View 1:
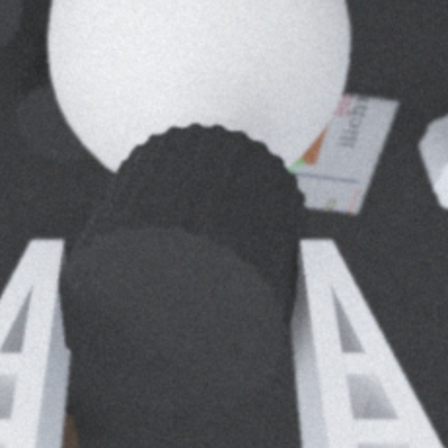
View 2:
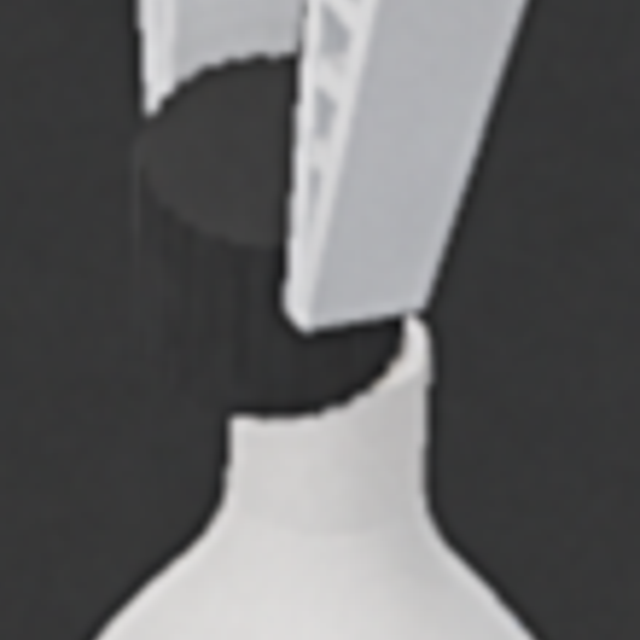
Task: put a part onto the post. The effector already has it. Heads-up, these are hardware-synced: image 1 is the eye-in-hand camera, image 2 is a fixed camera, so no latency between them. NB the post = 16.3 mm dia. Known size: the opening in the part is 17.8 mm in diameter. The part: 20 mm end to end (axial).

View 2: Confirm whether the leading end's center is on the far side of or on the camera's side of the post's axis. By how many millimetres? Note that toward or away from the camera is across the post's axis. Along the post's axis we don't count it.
camera's side, 2.3 mm
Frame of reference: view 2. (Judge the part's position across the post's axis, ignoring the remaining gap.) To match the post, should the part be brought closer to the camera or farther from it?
Farther
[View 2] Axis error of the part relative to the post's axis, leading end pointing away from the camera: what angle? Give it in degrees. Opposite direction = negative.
14
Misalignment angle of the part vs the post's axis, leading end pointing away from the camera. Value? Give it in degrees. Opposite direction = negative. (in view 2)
14
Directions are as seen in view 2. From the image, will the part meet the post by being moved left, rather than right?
No
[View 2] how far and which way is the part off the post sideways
5.0 mm left
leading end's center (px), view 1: (207, 217)
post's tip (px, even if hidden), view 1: (204, 239)
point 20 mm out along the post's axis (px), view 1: (208, 362)
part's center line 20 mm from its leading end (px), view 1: (168, 326)
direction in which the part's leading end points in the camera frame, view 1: [0.21, -0.64, 0.74]
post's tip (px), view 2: (331, 340)
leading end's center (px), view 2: (271, 324)
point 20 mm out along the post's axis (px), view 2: (339, 132)
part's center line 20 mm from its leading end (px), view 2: (277, 151)
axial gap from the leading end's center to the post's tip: 2.8 mm
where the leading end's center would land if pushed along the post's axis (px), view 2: (271, 353)
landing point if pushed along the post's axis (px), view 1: (207, 202)
